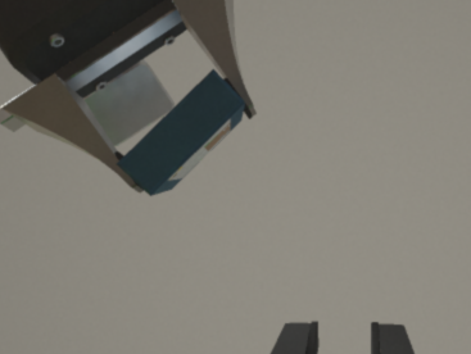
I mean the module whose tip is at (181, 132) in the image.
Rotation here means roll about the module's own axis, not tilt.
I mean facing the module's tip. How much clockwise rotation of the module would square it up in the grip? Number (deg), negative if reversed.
9.8

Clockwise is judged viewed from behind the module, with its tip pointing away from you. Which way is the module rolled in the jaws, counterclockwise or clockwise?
Clockwise

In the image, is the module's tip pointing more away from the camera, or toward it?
Toward

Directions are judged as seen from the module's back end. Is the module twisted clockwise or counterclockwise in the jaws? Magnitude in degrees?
9.8 degrees clockwise

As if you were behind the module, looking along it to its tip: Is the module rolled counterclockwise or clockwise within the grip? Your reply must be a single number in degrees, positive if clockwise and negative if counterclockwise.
9.8
